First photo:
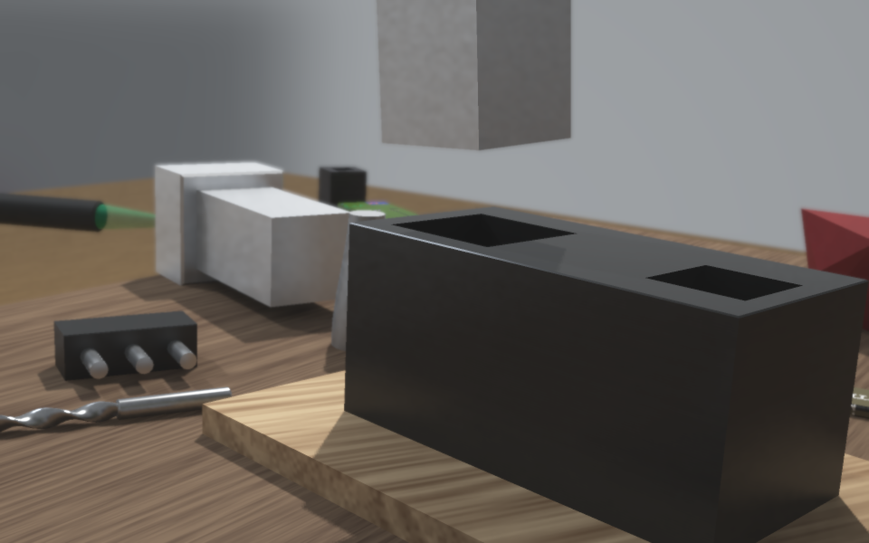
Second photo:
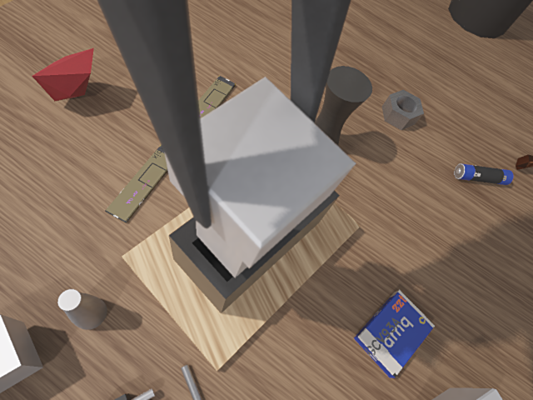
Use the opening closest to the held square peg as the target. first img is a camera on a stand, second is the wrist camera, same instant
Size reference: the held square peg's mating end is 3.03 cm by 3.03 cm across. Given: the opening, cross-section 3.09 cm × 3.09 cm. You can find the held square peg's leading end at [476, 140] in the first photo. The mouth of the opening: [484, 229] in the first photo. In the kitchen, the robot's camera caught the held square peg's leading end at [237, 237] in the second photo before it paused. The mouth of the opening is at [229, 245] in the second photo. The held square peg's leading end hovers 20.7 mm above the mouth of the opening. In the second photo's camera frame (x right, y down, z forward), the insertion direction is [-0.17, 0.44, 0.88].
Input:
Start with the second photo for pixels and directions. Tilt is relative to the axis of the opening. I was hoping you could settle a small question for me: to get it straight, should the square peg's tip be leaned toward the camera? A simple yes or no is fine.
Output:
Yes
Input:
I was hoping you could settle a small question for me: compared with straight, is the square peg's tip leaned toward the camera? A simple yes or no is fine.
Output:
No
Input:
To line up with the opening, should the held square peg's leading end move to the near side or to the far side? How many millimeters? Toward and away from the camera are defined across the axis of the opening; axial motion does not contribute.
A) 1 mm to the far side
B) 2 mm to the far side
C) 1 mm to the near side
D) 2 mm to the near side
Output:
B
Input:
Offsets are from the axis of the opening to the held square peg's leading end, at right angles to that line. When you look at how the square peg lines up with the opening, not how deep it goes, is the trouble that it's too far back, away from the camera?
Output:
No
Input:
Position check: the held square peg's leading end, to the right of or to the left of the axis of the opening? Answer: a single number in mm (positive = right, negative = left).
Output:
+3
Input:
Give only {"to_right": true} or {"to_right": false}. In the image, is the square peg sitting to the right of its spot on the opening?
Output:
{"to_right": true}
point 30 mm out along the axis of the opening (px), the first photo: [491, 98]
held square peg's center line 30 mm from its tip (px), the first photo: [473, 4]
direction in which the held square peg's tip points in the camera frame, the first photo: [0.03, 0.98, 0.22]
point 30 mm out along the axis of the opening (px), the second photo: [233, 225]
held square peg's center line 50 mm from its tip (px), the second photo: [248, 202]
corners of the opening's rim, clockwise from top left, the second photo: [191, 242], [231, 211], [265, 247], [227, 282]
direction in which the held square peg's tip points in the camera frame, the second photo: [-0.16, 0.37, 0.91]
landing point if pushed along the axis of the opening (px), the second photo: [233, 250]
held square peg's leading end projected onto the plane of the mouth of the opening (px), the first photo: [471, 230]
